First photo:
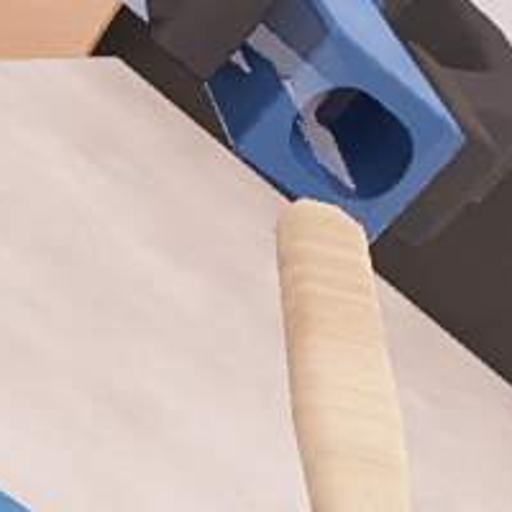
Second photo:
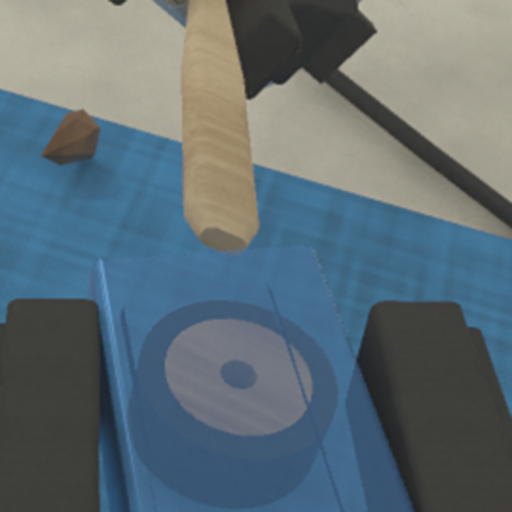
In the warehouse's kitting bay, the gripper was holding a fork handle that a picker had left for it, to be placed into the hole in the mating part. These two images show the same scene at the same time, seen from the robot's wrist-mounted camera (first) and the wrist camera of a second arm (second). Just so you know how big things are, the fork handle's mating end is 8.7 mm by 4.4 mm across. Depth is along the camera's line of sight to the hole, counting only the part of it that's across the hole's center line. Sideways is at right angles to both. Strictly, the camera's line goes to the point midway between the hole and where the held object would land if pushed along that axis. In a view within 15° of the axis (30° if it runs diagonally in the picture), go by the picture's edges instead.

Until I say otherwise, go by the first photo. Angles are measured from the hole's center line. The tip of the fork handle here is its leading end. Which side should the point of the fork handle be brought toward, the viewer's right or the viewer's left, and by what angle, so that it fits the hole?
The viewer's left, 8°
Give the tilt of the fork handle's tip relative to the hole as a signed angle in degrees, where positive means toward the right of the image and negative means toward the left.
+8°
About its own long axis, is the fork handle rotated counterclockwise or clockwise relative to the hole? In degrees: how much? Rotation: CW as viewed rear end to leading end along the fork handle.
25° counterclockwise
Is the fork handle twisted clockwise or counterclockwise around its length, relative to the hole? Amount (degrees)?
25° counterclockwise
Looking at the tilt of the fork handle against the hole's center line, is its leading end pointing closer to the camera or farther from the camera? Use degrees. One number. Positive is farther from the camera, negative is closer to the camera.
7
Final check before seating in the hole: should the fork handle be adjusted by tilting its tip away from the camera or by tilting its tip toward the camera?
It should be adjusted by tilting its tip 7° toward the camera.
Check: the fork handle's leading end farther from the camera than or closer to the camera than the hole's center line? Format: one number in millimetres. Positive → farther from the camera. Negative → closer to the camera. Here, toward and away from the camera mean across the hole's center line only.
-3.7
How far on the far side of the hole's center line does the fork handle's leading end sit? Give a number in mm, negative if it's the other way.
-3.7
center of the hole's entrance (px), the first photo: (352, 145)
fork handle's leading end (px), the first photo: (317, 214)
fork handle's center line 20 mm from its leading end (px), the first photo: (333, 323)
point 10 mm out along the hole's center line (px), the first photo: (378, 192)
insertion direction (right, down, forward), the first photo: [-0.21, -0.65, 0.73]
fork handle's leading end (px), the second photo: (222, 241)
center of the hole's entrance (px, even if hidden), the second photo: (197, 311)
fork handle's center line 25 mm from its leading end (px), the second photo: (215, 117)
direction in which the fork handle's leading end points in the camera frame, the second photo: [-0.05, 0.62, -0.78]
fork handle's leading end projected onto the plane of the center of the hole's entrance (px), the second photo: (251, 338)
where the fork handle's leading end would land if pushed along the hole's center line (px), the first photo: (284, 147)
